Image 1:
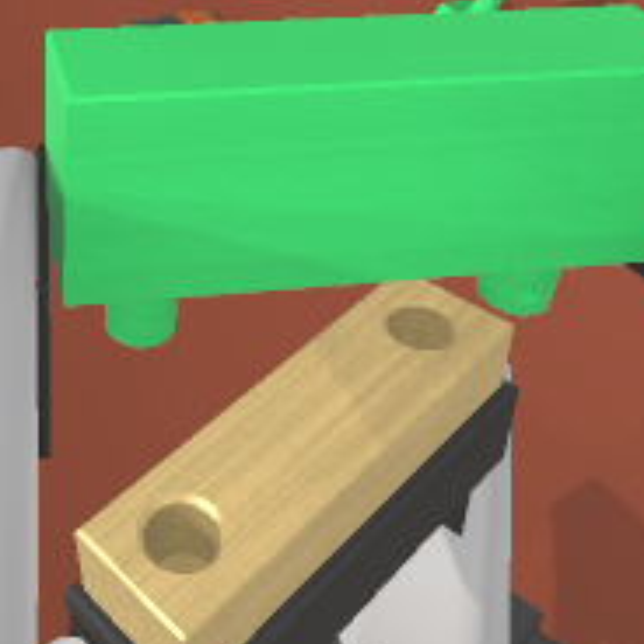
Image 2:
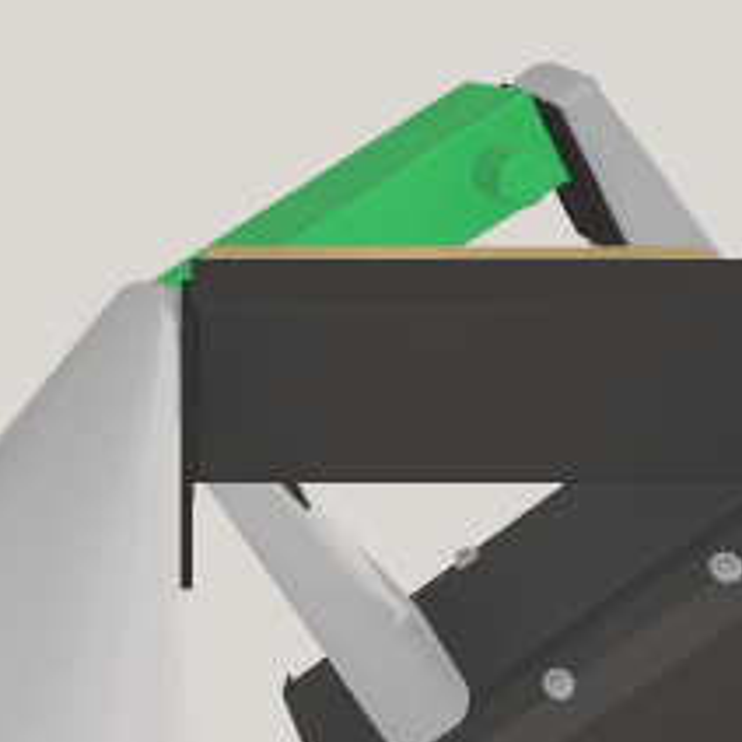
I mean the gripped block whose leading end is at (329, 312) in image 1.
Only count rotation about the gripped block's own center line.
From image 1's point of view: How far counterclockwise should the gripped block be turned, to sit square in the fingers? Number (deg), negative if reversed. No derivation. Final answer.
-6
